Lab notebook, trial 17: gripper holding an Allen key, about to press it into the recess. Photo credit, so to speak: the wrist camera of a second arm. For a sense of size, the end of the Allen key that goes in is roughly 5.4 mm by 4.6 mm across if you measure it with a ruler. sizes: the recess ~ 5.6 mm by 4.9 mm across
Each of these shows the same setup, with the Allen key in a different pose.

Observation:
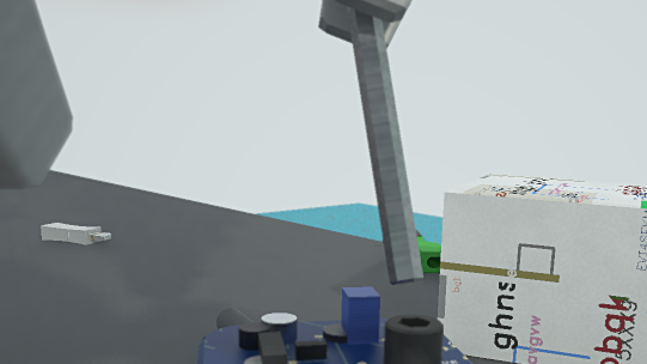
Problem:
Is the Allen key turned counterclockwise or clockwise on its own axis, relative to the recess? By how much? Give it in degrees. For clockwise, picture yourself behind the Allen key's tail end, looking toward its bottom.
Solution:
17° clockwise

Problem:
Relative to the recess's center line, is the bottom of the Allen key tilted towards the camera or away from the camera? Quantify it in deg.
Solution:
18° towards

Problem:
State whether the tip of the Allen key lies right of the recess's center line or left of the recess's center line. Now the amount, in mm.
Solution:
1 mm left

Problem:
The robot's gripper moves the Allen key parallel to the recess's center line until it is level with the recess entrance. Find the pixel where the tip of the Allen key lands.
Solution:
(405, 324)

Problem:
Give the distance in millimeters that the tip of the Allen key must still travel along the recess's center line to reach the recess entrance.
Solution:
7 mm

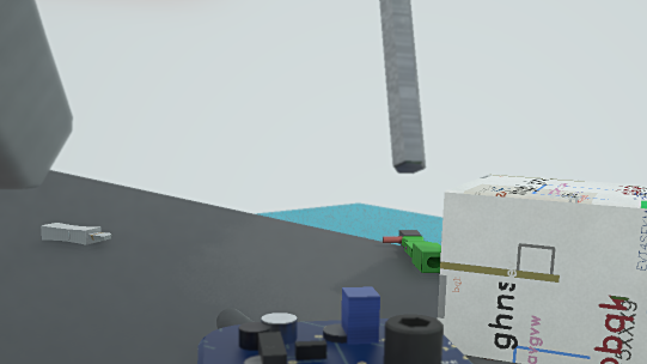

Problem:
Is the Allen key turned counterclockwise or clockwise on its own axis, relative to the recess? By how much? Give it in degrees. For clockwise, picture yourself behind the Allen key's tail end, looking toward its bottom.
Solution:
2° counterclockwise

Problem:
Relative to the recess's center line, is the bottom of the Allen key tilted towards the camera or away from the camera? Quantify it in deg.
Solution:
27° towards

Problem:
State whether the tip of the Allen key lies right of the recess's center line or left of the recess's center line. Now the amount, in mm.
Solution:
2 mm left

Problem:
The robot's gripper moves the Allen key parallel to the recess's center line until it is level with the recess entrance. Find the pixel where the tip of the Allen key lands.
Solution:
(402, 322)

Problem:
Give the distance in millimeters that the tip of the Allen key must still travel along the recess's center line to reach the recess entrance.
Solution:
25 mm

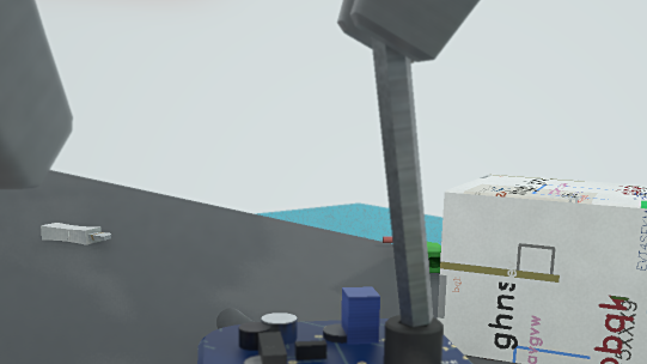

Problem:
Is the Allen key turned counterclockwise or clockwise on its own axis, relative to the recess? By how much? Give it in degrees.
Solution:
0°

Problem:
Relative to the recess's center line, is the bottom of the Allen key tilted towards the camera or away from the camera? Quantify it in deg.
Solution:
7° away

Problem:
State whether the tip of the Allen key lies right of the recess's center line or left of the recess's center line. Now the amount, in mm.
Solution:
0 mm

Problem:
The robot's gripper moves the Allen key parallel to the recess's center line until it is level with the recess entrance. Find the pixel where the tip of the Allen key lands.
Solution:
(417, 324)

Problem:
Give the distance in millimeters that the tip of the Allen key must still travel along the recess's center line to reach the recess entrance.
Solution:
1 mm

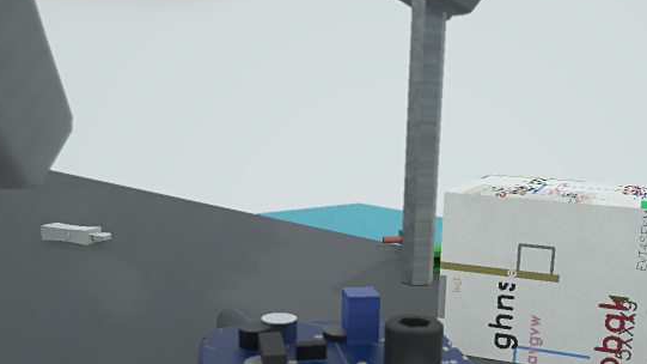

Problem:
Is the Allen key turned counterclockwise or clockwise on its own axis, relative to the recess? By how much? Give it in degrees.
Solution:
0°

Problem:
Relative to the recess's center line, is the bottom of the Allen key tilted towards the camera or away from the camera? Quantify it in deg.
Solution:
0°

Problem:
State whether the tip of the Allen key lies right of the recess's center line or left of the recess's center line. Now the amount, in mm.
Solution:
0 mm

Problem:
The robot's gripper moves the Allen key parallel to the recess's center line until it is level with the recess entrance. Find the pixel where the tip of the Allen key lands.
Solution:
(414, 322)

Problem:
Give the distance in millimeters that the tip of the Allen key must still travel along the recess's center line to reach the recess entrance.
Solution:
7 mm

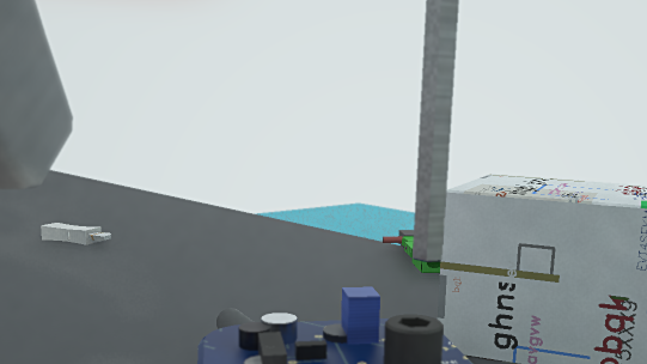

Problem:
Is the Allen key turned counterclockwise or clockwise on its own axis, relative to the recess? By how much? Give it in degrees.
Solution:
9° counterclockwise

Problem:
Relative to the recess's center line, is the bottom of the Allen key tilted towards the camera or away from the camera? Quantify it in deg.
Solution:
1° away

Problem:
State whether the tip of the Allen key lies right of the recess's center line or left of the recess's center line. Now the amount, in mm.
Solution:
2 mm right

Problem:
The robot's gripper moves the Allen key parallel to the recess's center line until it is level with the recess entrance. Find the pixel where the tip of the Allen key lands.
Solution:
(424, 321)

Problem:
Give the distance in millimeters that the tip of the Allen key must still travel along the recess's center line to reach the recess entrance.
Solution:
10 mm

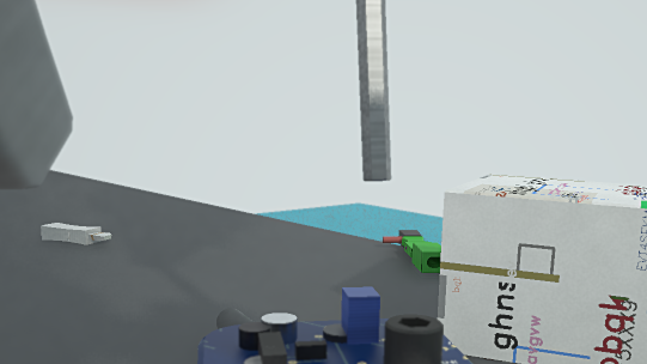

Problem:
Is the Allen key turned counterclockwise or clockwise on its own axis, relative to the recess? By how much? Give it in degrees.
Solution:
2° clockwise

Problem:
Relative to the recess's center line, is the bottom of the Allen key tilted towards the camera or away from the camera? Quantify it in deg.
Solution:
6° towards

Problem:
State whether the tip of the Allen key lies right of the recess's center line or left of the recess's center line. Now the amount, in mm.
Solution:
7 mm left

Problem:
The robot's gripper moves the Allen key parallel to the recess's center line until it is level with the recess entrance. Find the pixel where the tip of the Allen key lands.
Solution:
(373, 286)

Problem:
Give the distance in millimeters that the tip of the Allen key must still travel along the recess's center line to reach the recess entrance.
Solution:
20 mm

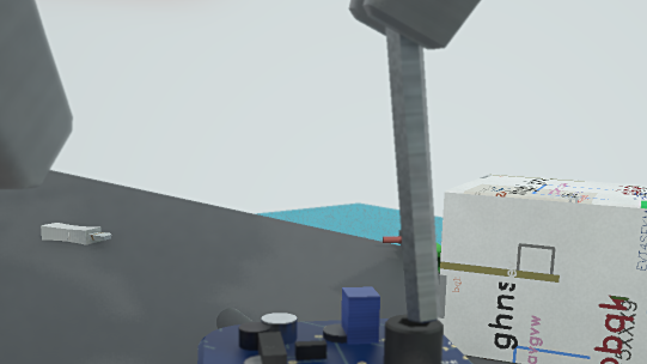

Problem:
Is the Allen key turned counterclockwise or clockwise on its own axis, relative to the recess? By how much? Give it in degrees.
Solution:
0°

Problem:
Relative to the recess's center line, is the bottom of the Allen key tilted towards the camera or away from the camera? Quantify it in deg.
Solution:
1° towards

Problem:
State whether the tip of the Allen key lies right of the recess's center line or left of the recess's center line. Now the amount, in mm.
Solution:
2 mm right

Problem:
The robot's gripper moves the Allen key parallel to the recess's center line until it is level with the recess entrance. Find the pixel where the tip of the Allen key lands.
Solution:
(423, 331)

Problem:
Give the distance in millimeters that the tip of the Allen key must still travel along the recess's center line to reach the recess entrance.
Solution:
2 mm

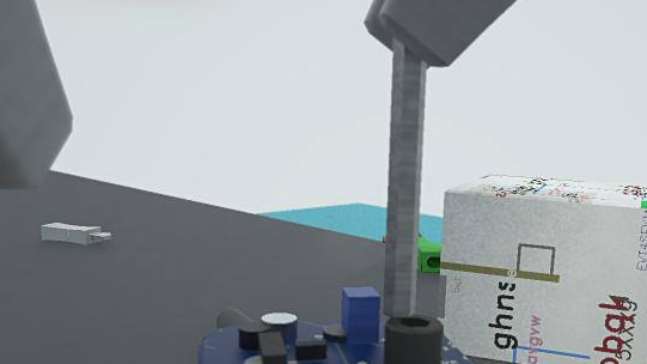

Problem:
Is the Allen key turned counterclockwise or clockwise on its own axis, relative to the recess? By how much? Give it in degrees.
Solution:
5° clockwise

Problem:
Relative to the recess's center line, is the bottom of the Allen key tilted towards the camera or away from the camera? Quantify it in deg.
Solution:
0°

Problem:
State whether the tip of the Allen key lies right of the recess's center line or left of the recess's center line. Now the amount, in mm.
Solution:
3 mm left

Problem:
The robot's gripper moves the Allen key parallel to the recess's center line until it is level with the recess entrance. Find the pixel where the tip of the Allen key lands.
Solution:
(398, 315)

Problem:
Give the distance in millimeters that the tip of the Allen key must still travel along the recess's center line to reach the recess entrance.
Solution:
0 mm
